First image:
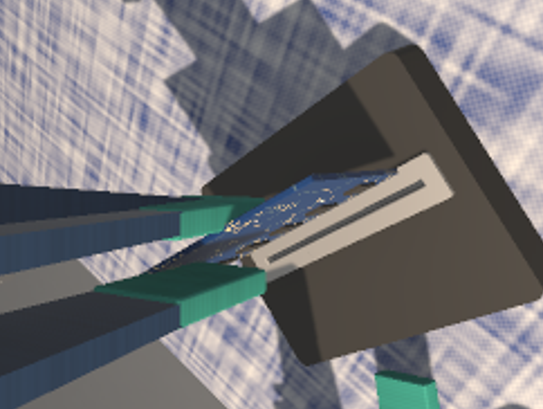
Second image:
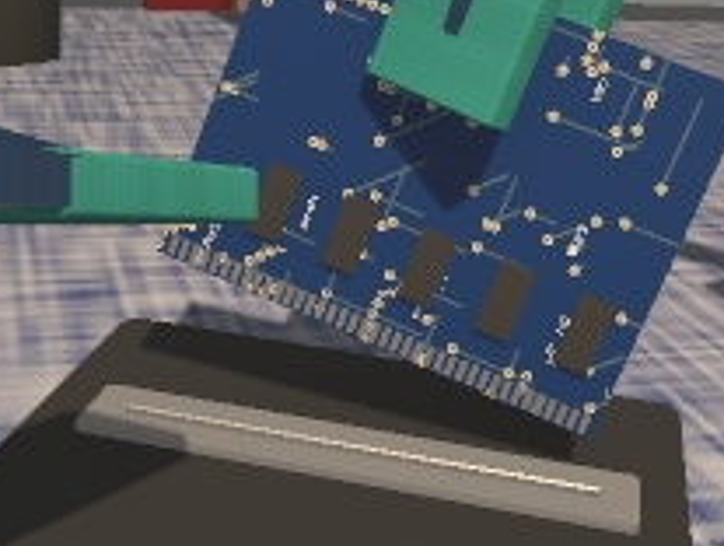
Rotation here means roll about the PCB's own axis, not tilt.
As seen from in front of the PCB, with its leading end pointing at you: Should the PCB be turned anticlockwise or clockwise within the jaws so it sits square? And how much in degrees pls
anticlockwise, 28°
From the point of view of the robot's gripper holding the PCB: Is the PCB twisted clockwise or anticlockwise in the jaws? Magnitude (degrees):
anticlockwise, 28°
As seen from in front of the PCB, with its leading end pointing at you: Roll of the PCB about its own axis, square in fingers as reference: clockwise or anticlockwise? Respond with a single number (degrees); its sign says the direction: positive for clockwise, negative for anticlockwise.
28
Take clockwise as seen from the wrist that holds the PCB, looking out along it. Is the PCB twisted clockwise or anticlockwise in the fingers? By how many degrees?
anticlockwise, 28°
